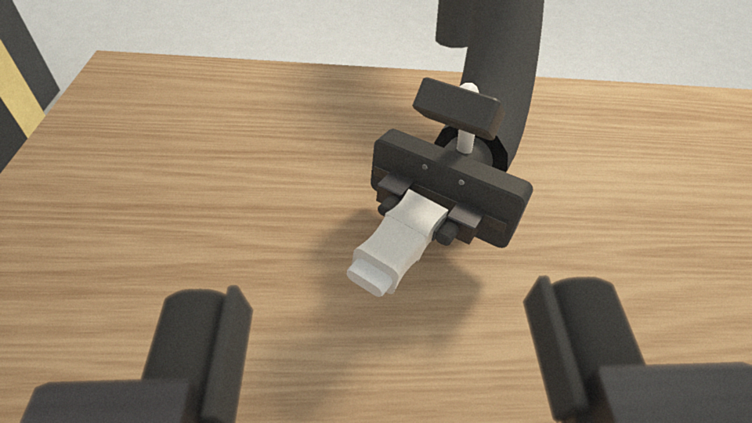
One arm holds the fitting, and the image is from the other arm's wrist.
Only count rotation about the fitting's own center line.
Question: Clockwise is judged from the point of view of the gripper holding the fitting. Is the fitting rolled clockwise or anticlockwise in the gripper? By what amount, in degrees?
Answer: 4.5° anticlockwise
